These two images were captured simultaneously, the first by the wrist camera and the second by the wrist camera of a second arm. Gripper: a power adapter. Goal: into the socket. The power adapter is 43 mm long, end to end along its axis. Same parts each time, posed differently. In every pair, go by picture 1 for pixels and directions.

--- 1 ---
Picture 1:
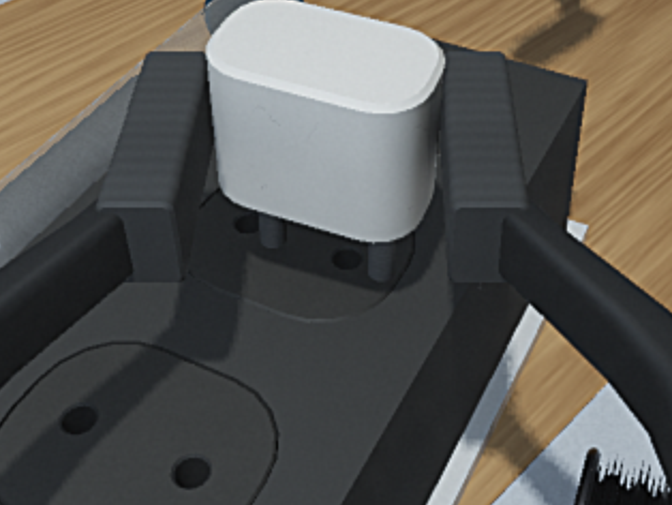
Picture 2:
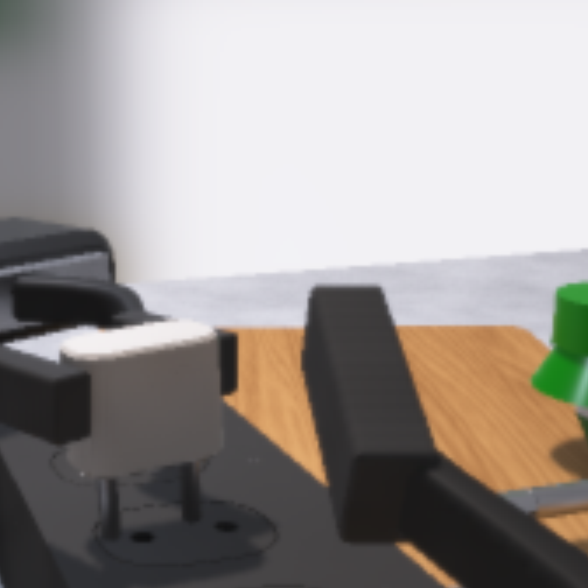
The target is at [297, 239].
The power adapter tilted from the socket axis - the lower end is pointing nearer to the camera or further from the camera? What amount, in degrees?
3° further
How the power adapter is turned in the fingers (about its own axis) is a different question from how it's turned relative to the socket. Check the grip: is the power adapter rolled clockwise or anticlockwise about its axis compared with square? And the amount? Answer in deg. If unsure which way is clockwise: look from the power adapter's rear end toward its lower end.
20° clockwise
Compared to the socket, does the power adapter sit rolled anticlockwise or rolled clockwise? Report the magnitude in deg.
7° anticlockwise
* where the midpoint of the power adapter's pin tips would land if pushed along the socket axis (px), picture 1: [326, 259]

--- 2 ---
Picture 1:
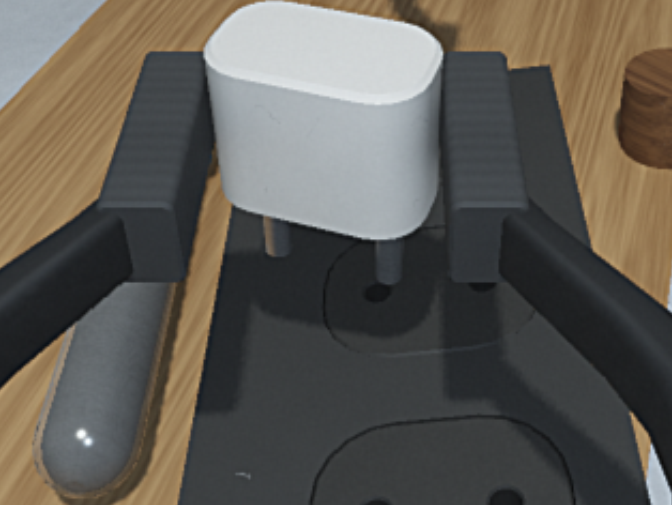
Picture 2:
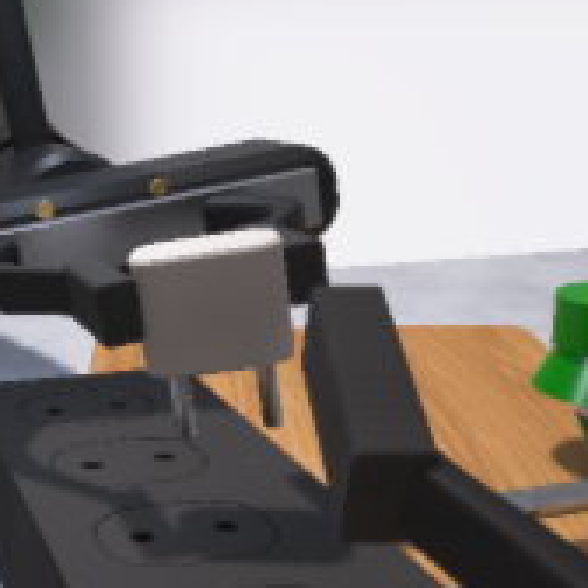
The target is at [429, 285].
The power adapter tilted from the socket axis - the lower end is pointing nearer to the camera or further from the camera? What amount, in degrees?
3° further
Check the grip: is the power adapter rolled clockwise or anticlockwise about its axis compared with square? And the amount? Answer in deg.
18° clockwise
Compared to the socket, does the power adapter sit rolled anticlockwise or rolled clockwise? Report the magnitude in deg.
19° clockwise
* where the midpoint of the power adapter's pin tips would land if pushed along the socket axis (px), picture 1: [351, 337]

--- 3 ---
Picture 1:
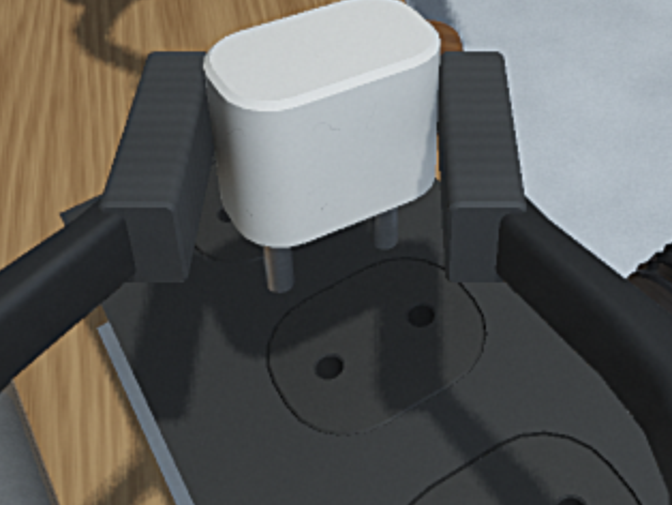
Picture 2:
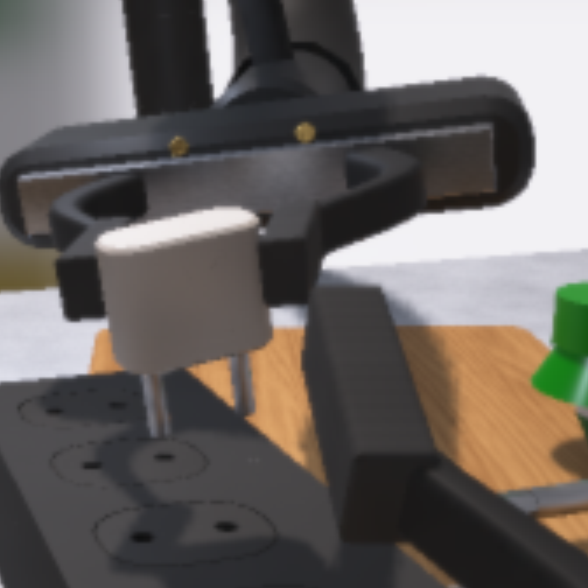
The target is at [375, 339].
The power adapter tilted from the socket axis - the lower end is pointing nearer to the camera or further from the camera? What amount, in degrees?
4° nearer
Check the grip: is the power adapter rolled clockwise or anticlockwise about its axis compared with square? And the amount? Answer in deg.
30° anticlockwise
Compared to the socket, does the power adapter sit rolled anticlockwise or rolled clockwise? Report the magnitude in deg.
0°
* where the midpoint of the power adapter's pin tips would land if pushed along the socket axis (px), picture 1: [354, 348]
